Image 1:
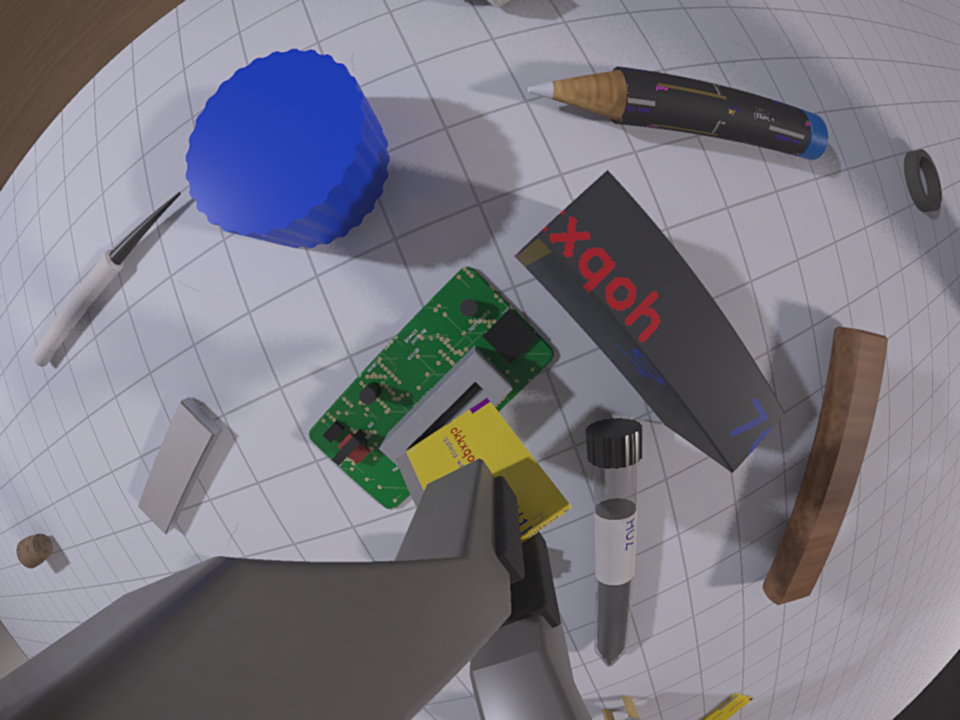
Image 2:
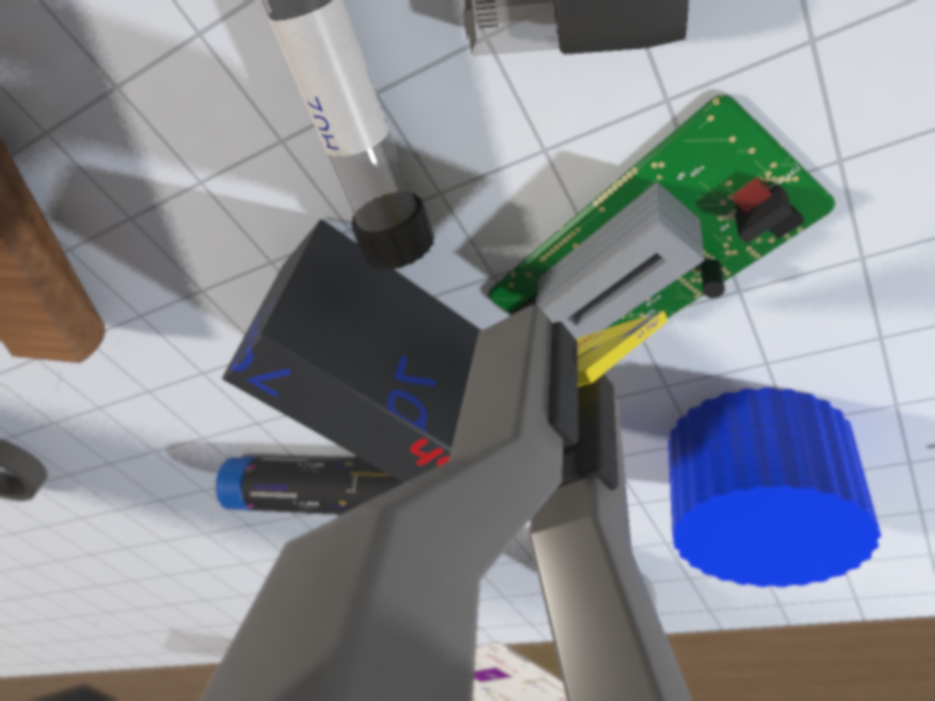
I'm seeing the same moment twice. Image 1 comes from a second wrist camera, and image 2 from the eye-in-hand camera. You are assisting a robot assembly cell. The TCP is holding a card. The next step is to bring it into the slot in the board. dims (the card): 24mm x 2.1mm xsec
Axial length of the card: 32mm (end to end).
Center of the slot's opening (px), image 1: (443, 420)
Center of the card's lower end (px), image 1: (442, 430)
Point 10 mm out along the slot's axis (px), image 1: (440, 434)
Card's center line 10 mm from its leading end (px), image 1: (460, 461)
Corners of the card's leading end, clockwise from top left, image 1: (395, 458), (486, 396), (490, 402), (400, 462)
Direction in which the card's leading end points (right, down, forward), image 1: [-0.42, -0.50, 0.76]
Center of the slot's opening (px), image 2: (614, 291)
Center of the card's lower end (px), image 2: (610, 333)
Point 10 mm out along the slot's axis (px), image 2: (613, 325)
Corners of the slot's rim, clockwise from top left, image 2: (566, 318), (656, 252), (667, 261), (576, 326)
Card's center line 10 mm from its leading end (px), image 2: (587, 349)
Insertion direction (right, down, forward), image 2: [0.16, -0.71, 0.69]
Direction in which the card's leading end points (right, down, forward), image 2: [0.57, -0.32, 0.76]
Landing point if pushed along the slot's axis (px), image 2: (611, 295)
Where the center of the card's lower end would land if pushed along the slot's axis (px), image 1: (445, 416)
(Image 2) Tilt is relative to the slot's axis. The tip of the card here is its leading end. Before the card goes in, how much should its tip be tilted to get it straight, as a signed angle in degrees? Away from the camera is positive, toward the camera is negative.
-24°
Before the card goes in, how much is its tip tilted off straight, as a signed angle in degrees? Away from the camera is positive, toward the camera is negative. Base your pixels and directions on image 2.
+24°
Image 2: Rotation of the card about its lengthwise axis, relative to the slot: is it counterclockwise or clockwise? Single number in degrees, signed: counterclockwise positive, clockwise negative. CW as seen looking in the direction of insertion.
-15
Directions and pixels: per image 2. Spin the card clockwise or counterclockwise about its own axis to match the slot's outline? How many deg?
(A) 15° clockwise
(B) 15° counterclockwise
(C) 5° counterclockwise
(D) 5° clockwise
B
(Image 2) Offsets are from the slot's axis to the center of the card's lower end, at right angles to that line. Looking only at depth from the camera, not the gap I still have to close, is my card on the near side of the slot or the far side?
It's on the far side.
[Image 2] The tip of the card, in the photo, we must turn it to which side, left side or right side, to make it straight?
left
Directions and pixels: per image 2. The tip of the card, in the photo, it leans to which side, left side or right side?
right
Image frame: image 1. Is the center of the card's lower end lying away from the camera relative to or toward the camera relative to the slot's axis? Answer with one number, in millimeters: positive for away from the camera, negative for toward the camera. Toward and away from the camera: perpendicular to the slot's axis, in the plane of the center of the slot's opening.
-1.3
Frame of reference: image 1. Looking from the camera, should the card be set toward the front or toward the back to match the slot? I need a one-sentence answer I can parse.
It should be set toward the back.
